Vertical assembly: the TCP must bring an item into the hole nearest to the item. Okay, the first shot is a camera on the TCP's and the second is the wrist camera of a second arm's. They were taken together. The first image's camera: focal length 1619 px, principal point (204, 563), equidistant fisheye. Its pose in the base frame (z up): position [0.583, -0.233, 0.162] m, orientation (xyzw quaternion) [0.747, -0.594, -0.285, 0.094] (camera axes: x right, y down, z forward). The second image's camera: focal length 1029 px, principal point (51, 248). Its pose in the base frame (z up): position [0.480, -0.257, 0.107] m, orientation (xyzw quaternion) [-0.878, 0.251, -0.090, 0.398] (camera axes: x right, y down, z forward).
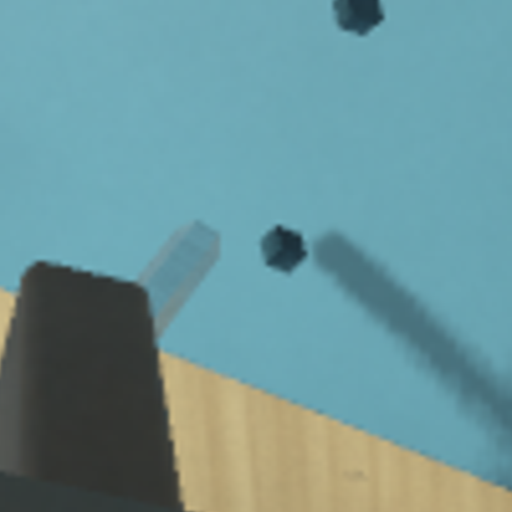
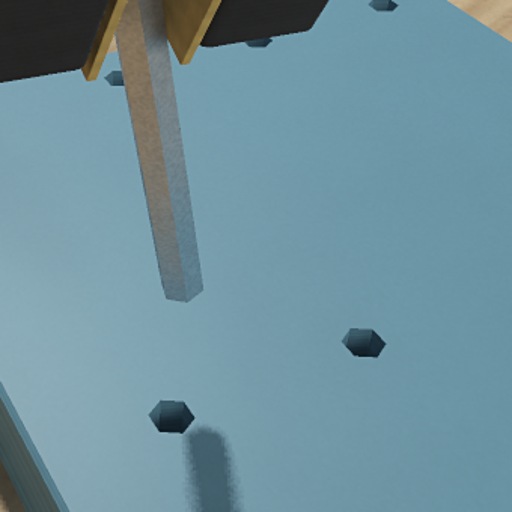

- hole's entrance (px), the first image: (283, 249)
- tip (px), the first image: (199, 240)
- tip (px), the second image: (182, 288)
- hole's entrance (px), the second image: (171, 416)
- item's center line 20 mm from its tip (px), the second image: (159, 147)
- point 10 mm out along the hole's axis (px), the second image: (175, 355)
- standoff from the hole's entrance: 13.6 mm
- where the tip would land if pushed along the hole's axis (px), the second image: (177, 373)
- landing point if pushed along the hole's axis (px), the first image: (243, 198)

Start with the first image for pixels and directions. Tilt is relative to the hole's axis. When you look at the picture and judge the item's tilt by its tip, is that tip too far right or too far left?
The tip is too far right.

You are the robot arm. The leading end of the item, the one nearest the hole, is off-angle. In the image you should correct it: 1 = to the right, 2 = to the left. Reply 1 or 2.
2

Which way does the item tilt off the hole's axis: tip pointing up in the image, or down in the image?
up

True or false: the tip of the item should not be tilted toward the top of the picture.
True

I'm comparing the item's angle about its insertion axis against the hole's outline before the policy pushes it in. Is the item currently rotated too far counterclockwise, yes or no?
No.

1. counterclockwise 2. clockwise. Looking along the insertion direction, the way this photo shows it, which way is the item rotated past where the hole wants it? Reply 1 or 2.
2

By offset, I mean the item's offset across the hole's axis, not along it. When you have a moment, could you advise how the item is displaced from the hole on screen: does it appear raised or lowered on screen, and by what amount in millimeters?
Raised, 4.9 mm

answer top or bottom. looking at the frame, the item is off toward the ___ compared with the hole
top

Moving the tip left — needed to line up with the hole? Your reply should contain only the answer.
no
